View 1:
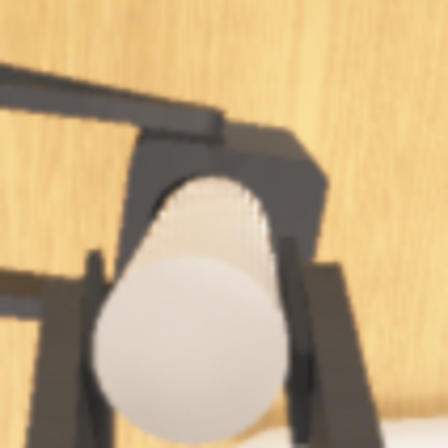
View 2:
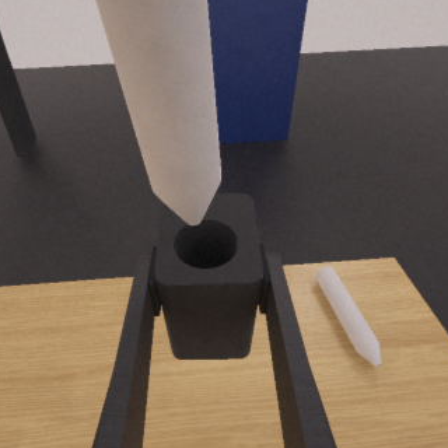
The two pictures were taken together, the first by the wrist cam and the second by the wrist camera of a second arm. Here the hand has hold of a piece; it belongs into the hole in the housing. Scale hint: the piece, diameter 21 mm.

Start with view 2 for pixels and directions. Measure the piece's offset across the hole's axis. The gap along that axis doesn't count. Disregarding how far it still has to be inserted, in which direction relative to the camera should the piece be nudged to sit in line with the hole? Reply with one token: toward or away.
toward

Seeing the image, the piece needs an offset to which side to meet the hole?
The right

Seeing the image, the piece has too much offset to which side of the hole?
The left

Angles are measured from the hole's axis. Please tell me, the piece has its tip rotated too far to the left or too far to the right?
Too far to the right.

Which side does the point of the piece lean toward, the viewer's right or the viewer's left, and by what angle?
The viewer's right, 4°

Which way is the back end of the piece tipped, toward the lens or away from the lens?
Toward the lens

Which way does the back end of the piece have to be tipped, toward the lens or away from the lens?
Away from the lens
